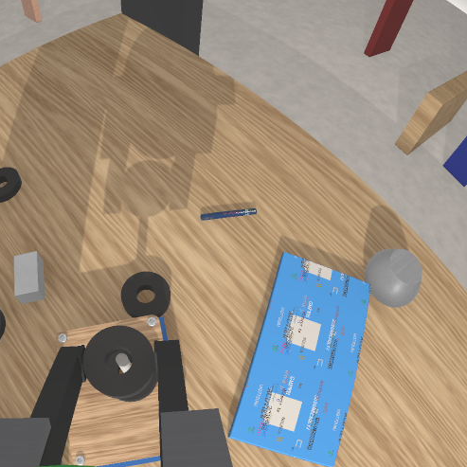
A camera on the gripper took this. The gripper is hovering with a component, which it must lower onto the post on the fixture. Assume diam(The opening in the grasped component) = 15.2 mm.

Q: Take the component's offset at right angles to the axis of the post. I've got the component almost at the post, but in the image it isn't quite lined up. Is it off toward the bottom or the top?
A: bottom

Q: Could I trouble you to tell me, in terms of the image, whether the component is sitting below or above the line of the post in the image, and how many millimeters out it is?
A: Below, 4 mm
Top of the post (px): [121, 358]
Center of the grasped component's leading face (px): [120, 363]
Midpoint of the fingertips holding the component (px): [120, 355]
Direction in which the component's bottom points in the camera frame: [-0.05, 0.31, 0.95]
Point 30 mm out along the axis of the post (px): [113, 344]
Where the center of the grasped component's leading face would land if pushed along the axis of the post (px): [121, 365]
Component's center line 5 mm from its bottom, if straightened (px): [119, 362]
